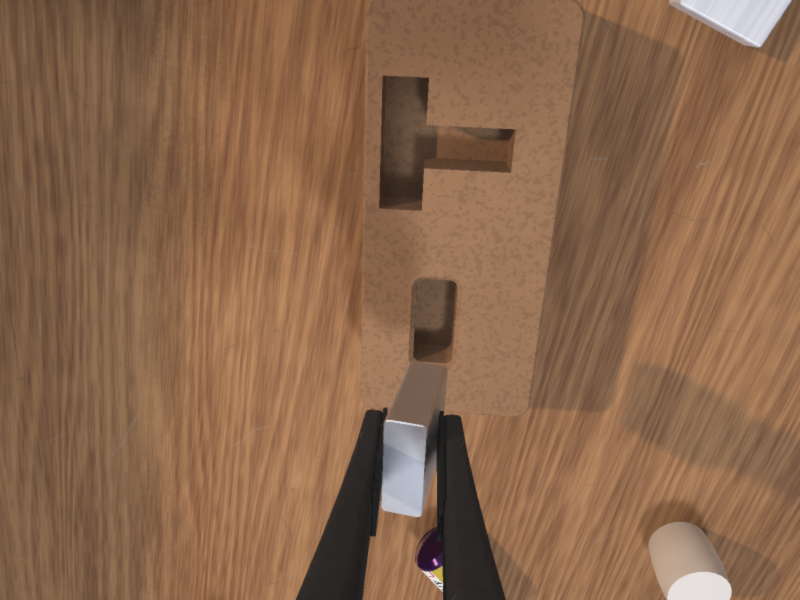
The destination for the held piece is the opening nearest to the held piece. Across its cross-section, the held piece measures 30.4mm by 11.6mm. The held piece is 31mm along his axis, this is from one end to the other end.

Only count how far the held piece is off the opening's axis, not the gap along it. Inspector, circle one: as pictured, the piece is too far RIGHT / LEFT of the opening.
Left

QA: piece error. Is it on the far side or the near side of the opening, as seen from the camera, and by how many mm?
Far side, 6.9 mm

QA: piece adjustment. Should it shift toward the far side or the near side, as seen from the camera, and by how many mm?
Near side, 6.9 mm

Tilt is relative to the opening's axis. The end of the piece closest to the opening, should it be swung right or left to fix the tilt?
It should be swung left.

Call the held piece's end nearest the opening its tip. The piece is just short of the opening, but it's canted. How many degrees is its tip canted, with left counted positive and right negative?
-10°
